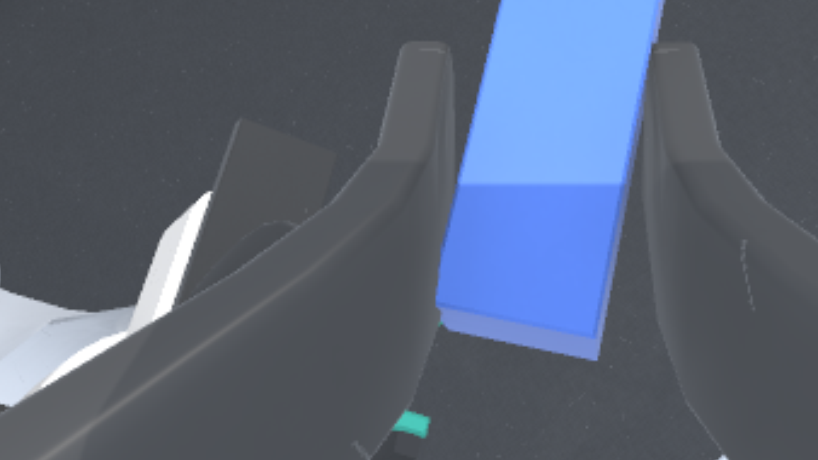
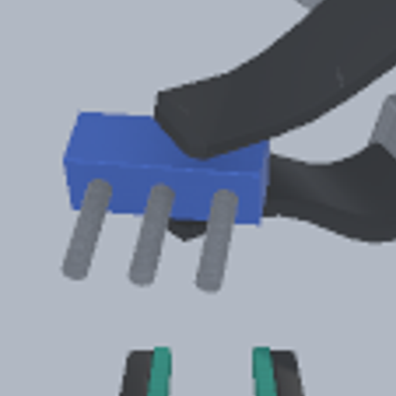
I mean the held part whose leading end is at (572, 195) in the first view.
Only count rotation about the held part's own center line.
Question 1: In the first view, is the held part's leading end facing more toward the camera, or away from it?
Away
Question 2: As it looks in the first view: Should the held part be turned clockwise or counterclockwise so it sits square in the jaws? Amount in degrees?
Counterclockwise, 12°
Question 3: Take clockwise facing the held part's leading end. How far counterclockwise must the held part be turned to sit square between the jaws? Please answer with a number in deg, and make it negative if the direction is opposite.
-12
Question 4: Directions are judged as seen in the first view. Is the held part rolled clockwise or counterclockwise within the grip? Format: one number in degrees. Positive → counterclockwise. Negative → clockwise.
-12
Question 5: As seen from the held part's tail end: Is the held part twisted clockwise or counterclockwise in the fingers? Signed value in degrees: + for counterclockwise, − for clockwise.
-12
